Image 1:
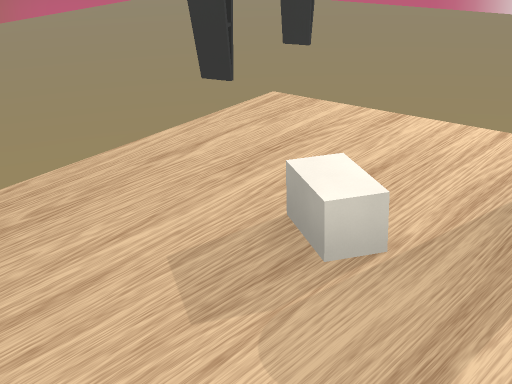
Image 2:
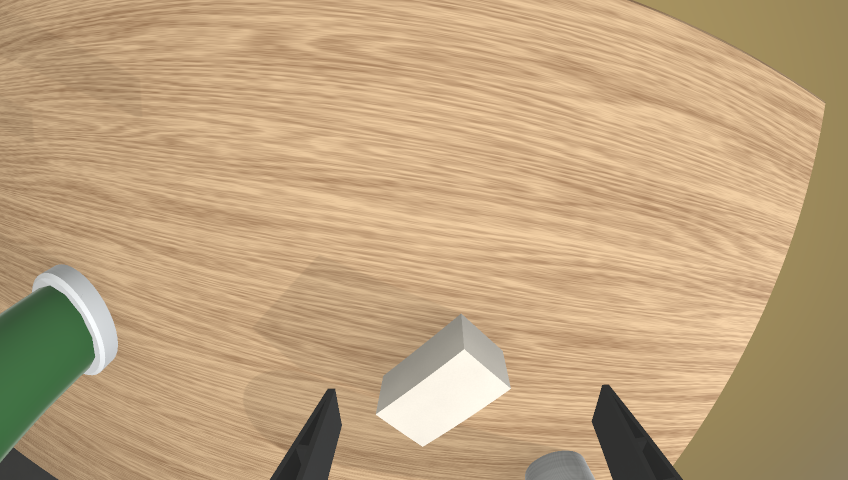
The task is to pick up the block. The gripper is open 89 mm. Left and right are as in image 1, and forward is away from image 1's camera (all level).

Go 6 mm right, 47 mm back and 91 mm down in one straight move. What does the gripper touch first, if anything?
The block
